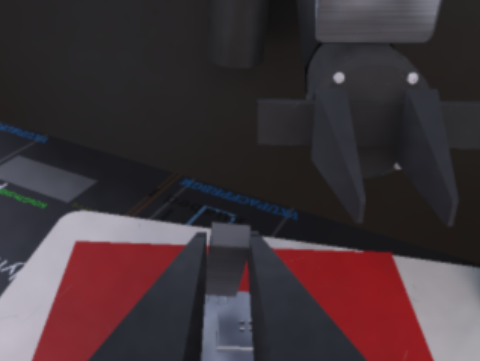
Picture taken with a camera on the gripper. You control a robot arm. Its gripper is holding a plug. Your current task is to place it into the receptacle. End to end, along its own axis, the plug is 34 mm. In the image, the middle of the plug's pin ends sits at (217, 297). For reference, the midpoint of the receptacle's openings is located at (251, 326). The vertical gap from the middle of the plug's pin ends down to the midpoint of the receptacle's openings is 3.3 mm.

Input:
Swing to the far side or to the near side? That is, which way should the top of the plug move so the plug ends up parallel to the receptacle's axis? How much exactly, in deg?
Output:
Far side, 23°

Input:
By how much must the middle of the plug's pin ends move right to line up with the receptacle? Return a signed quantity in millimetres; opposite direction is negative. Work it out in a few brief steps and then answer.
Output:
Tip at (217, 297), receptacle at (251, 326)
Gap along the axis ≈ 3.3 mm
Pushed straight in, it lands at (216, 306)
Its miss has a component of 36.0 px left
Scale that way ≈ 3.66 px/mm
Offset = 36.0 / 3.66 = 9.8 mm
So: 9.8

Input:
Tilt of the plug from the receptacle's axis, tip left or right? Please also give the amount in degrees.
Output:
Left, 5°

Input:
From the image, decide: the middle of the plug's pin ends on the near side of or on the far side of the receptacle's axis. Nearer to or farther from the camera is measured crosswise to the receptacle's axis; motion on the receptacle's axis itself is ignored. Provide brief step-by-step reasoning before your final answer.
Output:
Tip at (217, 297), receptacle at (251, 326)
Gap along the axis ≈ 3.3 mm
Pushed straight in, it lands at (216, 306)
Its miss has a component of 17.2 px to the far side
Scale that way ≈ 2.59 px/mm
Offset = 17.2 / 2.59 = 6.6 mm
So: Far side
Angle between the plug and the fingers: 51°
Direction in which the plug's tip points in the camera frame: [-0.11, 0.47, 0.88]
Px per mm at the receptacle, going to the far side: 2.7
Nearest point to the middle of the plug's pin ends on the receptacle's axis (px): (252, 317)
